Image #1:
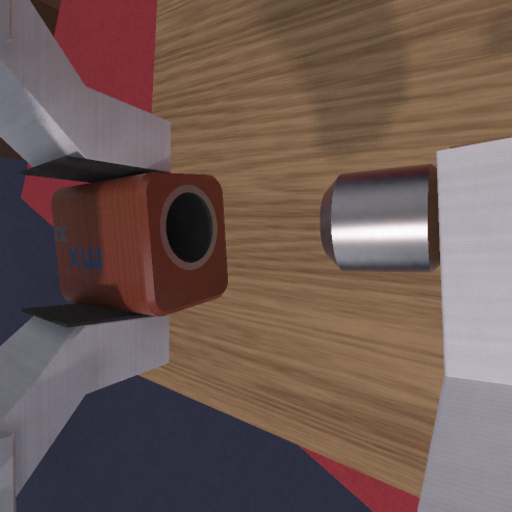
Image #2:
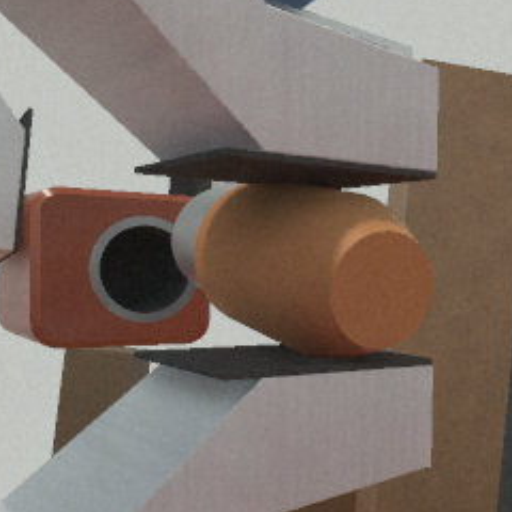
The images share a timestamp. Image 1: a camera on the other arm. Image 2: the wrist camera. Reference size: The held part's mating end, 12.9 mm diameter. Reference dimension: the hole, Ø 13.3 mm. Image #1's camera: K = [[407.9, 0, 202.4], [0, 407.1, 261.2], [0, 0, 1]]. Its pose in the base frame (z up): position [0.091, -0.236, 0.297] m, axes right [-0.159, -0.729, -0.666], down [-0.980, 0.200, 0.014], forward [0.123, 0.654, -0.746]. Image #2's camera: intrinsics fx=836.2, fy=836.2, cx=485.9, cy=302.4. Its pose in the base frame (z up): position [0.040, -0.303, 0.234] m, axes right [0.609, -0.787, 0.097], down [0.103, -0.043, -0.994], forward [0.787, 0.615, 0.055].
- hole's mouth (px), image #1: (190, 227)
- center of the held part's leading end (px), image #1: (329, 223)
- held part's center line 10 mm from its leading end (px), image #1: (412, 219)
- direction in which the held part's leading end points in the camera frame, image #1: [-0.84, 0.00, 0.54]
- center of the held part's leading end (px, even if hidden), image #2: (219, 238)
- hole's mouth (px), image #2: (146, 269)
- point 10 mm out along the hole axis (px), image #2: (168, 270)
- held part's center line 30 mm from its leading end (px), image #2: (337, 275)
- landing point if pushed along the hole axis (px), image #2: (146, 241)
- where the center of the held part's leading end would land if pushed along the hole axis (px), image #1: (175, 229)

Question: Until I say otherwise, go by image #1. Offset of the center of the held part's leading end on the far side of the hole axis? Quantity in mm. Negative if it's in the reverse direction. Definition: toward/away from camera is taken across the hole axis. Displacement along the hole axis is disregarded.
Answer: -4

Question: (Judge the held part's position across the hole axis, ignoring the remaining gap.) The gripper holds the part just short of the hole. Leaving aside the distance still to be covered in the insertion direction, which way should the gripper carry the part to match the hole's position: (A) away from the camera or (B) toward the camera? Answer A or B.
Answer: A

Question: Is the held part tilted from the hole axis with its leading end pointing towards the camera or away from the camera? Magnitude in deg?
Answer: towards, 8 degrees

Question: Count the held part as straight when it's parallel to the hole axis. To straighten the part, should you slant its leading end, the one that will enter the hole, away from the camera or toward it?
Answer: away
